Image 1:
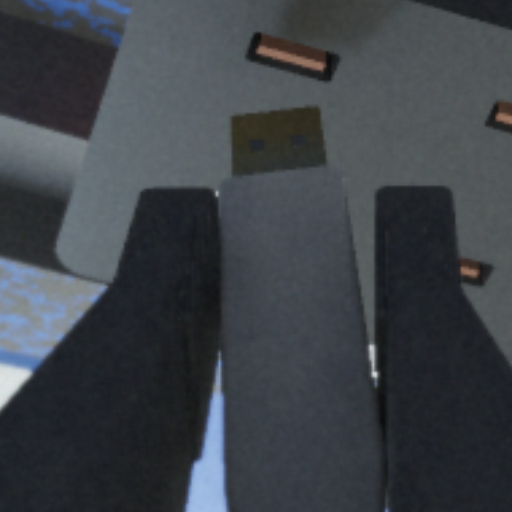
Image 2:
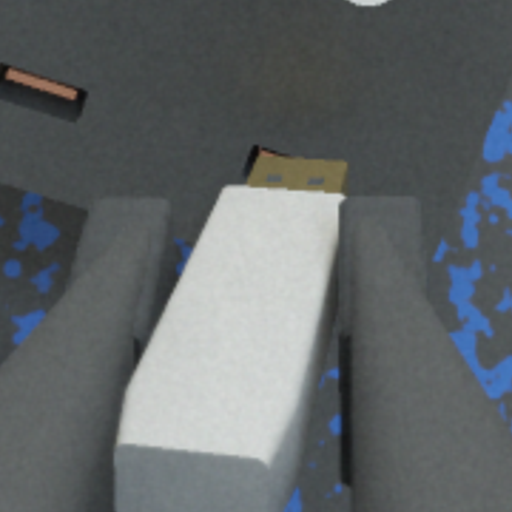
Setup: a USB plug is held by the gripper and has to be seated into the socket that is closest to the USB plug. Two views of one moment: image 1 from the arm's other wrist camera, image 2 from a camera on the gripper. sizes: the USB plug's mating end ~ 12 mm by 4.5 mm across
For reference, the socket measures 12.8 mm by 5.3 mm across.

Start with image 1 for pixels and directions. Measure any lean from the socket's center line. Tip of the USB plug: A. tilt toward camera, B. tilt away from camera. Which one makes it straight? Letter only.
B
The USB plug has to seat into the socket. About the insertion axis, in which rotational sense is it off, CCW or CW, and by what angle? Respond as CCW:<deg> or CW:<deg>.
CCW:20.2
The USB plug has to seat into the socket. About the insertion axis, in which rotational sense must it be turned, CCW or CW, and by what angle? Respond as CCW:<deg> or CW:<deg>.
CW:20.2
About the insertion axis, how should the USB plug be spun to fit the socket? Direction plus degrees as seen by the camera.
CW 20.2°
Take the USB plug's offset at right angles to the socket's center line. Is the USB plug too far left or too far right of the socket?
left
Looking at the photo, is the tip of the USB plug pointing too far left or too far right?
It's pointing too far left.
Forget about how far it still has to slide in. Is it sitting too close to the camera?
No
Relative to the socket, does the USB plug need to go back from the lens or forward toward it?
Forward toward the lens, 4.9 mm.
